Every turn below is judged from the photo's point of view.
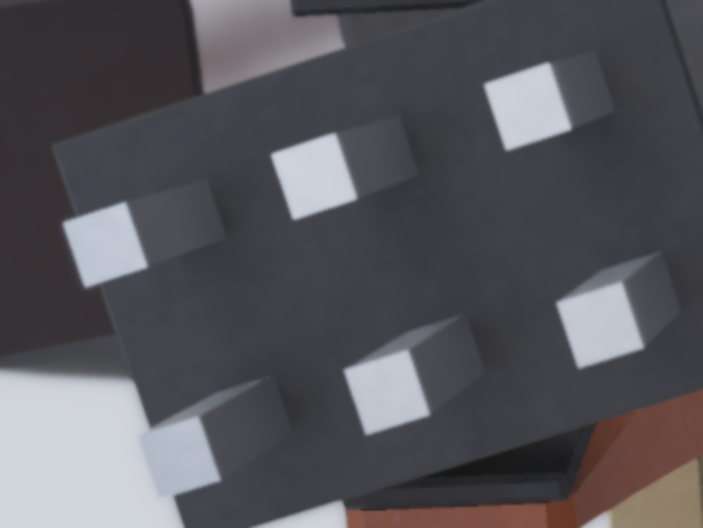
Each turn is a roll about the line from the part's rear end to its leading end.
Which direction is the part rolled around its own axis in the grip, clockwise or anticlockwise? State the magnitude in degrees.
anticlockwise, 15 degrees
